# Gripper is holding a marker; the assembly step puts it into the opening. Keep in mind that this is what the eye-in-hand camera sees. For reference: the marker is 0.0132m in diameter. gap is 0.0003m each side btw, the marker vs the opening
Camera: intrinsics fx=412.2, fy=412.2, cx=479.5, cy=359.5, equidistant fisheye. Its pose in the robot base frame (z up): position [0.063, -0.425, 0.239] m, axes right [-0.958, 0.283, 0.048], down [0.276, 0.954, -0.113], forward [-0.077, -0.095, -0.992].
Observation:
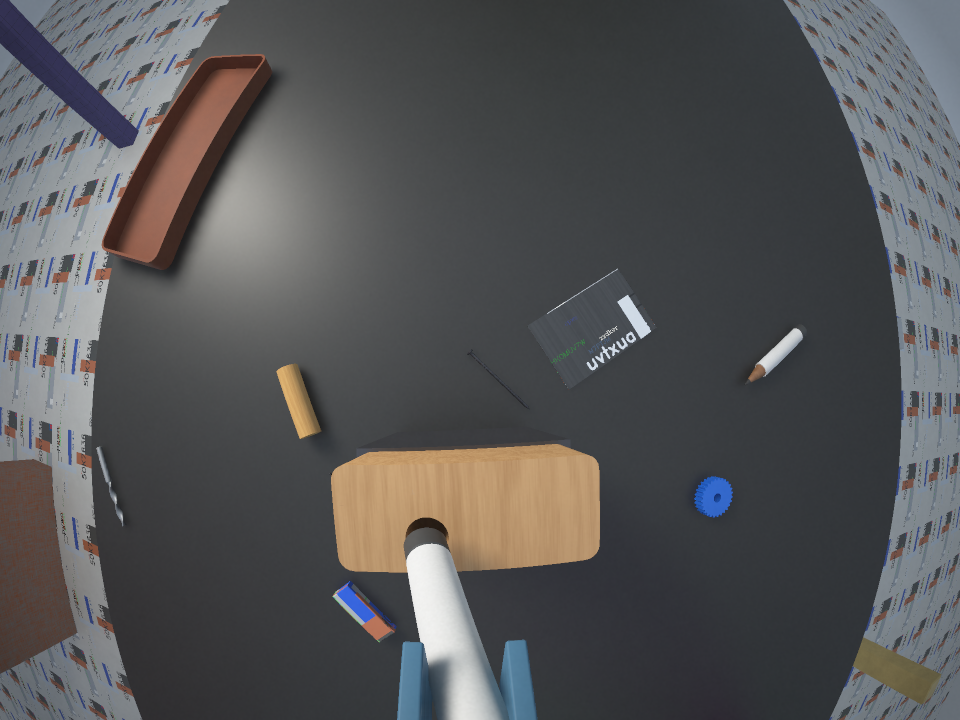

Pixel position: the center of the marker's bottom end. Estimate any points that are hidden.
(424, 543)
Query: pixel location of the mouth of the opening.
(427, 537)
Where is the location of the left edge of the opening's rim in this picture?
(406, 532)
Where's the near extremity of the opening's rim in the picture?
(432, 518)
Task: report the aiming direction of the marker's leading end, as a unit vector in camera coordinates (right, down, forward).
[-0.25, -0.18, 0.95]
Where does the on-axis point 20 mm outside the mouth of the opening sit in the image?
(421, 559)
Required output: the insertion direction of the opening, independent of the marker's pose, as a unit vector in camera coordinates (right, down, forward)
[-0.05, 0.11, 0.99]
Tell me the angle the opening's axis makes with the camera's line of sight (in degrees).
18.8
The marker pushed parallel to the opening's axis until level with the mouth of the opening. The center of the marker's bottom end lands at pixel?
(426, 537)
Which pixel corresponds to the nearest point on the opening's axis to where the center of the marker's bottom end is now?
(425, 543)
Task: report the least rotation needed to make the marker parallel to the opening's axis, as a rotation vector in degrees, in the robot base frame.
[20, 7, 0]
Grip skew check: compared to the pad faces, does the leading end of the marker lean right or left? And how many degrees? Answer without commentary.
11.6° left
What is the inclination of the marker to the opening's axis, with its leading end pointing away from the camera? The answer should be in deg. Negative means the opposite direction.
-13.9
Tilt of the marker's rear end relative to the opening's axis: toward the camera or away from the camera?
away
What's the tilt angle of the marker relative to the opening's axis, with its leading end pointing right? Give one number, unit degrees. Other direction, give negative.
-15.6
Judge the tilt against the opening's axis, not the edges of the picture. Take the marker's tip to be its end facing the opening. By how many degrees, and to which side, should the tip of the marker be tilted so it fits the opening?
15.6° to the right
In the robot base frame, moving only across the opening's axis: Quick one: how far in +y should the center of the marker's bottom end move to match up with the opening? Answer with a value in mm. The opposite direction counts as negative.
0
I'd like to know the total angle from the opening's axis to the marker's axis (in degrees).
20.8
